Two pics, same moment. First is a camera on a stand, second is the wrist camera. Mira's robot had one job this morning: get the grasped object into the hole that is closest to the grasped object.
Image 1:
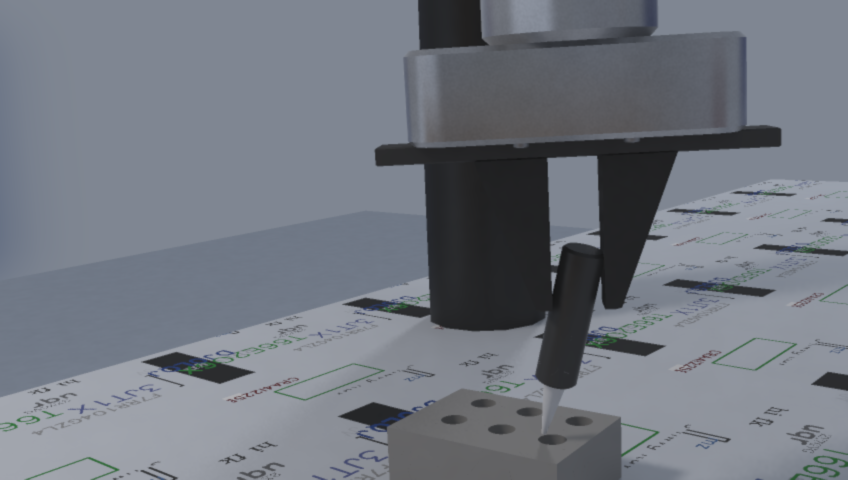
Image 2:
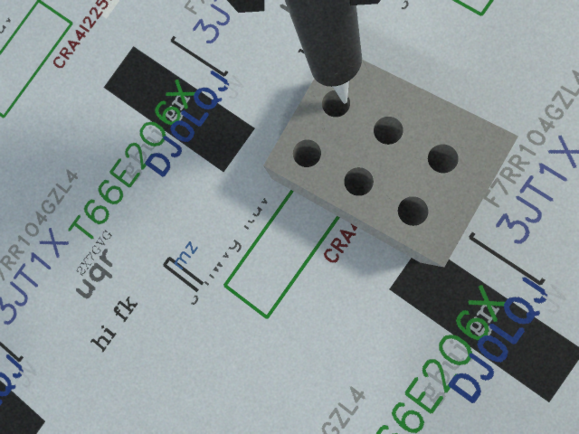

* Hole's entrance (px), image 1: [552, 439]
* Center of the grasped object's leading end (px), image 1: [543, 433]
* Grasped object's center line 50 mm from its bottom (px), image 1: [573, 300]
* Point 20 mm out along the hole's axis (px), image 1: [551, 384]
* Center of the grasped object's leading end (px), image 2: [344, 101]
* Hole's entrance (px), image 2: [336, 103]
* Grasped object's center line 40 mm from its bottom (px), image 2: [323, 10]
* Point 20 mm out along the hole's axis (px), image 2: [340, 73]
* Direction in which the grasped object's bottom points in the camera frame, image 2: [0.30, 0.17, 0.94]
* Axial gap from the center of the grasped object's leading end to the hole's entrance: 2.1 mm
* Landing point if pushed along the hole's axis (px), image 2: [344, 103]
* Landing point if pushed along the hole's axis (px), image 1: [544, 439]

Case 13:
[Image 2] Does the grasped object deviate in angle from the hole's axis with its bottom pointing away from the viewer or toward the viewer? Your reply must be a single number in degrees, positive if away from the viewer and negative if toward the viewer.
-3

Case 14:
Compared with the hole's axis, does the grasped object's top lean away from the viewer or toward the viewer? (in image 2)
Away

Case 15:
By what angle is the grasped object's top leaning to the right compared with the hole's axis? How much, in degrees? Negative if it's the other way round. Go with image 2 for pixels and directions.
-13

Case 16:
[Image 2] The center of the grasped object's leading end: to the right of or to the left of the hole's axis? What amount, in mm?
Right, 2.9 mm

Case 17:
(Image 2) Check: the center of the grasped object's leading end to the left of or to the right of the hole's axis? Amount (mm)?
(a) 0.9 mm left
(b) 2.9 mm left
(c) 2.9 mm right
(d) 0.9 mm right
c

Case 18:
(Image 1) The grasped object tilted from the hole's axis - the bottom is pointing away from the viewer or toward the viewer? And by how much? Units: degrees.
Away, 5°

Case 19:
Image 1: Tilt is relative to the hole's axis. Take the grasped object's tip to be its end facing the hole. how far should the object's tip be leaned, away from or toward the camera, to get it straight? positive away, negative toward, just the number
-5°
